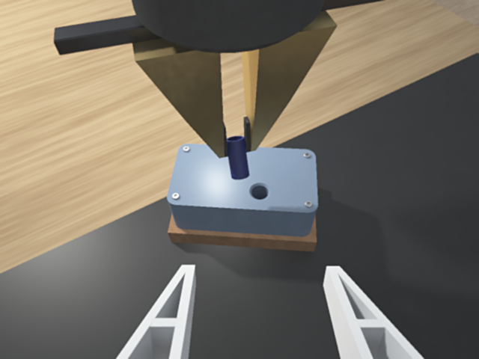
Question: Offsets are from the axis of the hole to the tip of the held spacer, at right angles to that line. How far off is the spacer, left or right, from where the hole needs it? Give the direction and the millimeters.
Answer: 11.2 mm left
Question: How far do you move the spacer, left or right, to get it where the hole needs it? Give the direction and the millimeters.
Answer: 11.2 mm right
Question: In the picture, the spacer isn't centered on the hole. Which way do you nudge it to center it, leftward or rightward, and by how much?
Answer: Rightward, 11.2 mm
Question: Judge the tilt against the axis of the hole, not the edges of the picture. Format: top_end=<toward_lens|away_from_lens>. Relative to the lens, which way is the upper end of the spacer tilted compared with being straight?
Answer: top_end=away_from_lens
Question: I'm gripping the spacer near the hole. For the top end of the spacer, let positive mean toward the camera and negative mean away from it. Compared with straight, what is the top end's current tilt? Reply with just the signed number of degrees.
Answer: -30
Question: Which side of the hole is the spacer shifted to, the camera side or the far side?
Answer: The camera side, 3.9 mm.
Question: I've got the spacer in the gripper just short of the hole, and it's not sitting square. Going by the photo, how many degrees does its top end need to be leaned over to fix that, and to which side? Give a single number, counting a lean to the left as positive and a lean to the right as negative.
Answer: -7°
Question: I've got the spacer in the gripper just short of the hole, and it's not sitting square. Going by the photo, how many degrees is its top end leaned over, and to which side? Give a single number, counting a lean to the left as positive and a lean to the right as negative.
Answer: 7°
